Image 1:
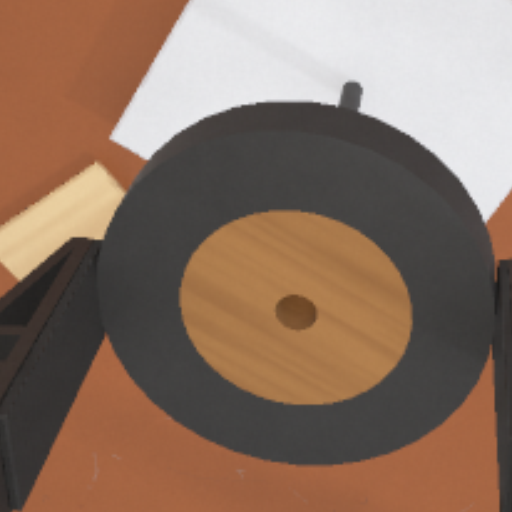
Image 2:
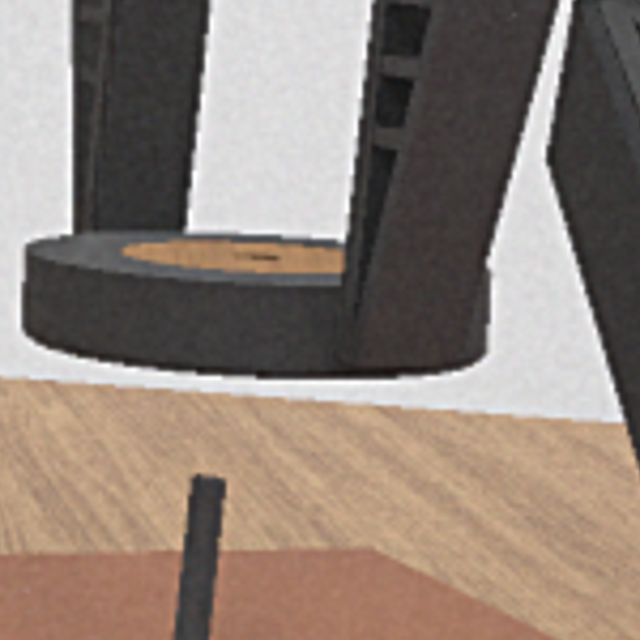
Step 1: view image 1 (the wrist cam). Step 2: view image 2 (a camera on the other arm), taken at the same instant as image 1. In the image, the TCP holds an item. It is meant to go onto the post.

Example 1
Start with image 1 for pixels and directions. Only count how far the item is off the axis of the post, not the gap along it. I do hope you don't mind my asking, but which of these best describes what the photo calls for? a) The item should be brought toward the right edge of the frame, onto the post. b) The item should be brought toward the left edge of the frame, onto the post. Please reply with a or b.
a
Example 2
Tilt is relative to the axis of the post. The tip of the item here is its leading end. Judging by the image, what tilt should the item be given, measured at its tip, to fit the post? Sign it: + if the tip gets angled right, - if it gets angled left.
-2°
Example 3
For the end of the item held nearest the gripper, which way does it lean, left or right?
left
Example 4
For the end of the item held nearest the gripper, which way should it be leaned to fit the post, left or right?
right
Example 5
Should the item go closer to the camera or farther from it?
Farther
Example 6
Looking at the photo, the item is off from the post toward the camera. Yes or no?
Yes
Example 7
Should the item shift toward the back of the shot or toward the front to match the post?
Toward the back
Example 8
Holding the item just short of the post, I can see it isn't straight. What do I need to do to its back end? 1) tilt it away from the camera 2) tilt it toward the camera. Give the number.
2
